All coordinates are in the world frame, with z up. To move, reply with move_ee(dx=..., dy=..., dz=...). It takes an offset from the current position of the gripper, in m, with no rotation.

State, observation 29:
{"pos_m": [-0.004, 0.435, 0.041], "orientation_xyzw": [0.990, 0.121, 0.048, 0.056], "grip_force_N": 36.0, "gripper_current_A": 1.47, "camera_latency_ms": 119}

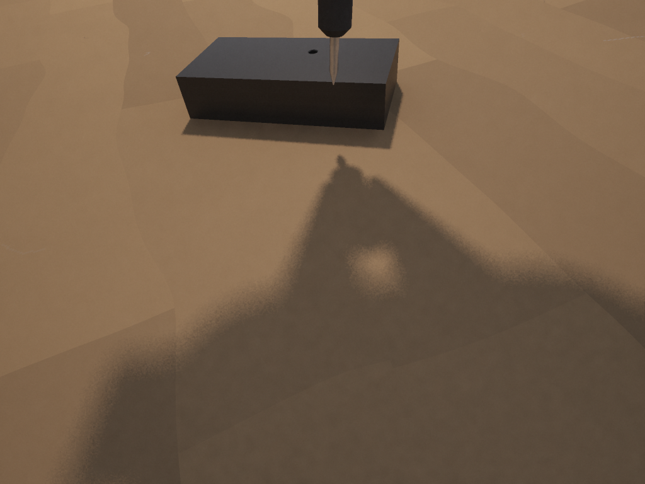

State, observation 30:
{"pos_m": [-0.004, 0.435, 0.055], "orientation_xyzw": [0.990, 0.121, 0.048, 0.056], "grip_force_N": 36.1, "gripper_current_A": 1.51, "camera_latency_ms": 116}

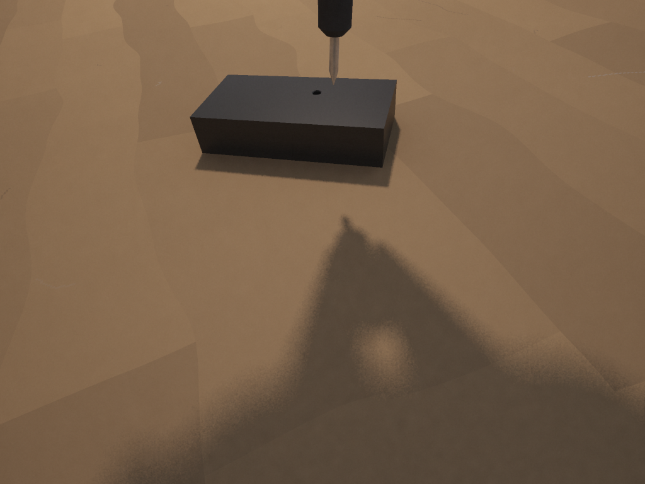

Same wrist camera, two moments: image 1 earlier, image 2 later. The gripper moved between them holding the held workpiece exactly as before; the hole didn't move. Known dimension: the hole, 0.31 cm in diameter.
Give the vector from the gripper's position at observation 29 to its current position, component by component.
[0.000, 0.000, 0.014]

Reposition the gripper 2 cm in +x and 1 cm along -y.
move_ee(dx=0.020, dy=-0.010, dz=0.000)

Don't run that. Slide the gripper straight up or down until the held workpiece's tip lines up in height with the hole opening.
move_ee(dx=0.000, dy=0.000, dz=-0.016)
